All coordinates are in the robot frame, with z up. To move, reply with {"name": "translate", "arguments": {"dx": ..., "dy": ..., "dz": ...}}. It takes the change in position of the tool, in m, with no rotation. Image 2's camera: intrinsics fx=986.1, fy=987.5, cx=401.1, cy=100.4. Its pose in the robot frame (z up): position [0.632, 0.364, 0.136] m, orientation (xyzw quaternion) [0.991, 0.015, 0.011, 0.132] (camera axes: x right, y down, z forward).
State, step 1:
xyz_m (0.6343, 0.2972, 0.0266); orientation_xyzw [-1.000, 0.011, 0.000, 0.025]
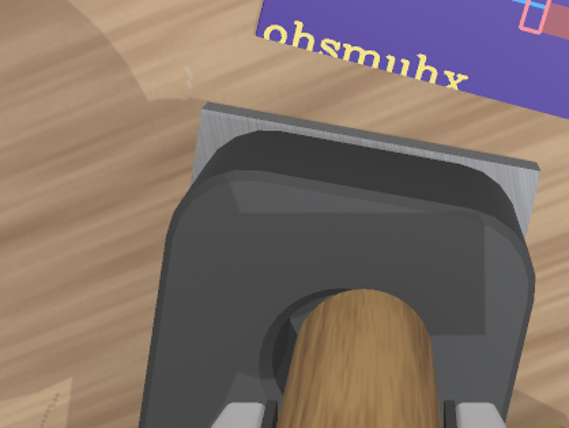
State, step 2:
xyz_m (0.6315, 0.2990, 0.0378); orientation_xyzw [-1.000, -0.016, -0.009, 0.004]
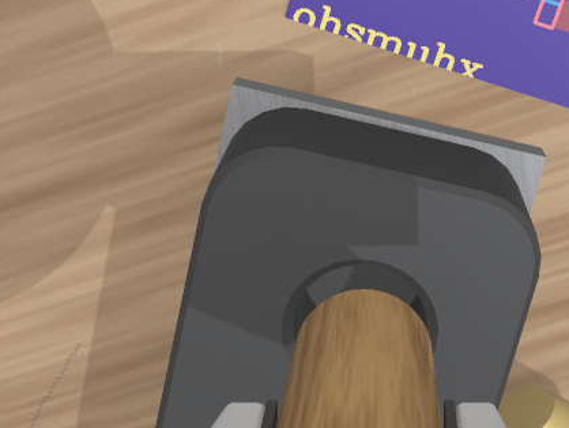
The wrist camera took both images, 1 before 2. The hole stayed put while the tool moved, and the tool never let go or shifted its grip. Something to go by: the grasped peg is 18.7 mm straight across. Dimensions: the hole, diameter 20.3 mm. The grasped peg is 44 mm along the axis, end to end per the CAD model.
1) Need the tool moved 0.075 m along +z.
{"name": "translate", "arguments": {"dx": 0.0000, "dy": 0.0000, "dz": 0.0750}}
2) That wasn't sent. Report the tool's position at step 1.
(0.6343, 0.2972, 0.0266)
